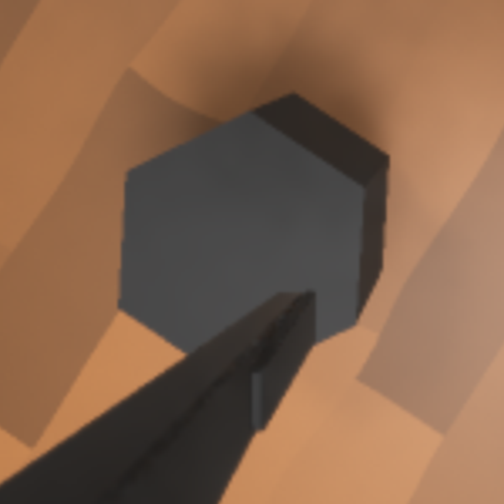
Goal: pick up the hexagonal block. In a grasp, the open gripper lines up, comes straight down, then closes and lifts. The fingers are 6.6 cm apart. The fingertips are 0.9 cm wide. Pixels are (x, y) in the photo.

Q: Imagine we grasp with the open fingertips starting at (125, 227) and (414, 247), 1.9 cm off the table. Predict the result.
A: It's held firmly, and lifts cleanly.
